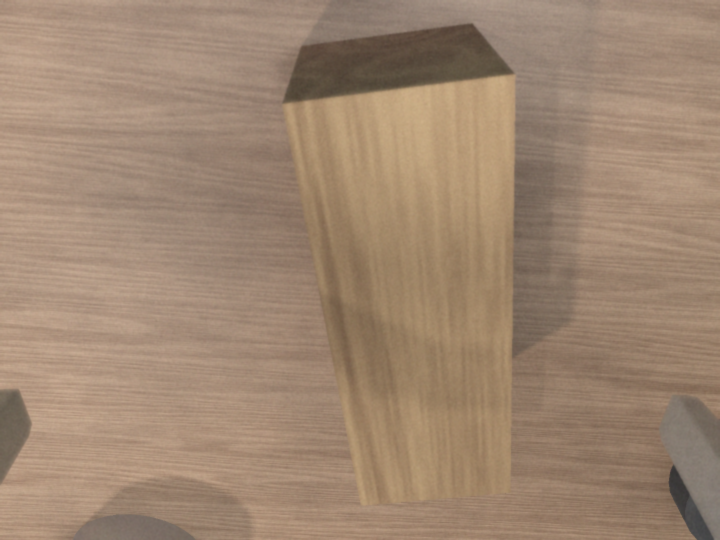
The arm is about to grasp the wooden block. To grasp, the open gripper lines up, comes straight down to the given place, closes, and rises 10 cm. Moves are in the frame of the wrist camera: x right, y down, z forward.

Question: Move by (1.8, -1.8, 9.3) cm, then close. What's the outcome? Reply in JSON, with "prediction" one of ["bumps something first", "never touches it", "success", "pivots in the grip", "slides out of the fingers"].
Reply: {"prediction": "success"}

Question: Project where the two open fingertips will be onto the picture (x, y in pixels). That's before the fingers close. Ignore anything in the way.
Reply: (244, 284) and (574, 288)
